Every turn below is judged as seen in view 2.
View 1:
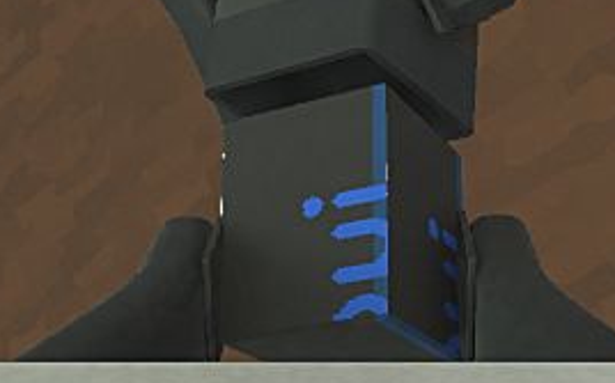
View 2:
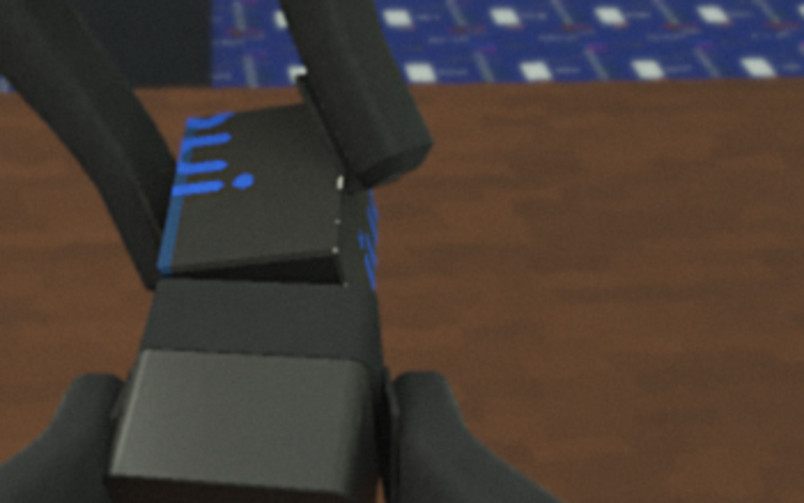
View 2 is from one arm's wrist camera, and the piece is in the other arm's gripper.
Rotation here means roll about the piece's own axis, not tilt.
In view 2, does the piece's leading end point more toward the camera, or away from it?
toward

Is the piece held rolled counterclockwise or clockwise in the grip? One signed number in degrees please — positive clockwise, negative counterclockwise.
26.4

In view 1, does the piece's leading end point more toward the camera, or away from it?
away
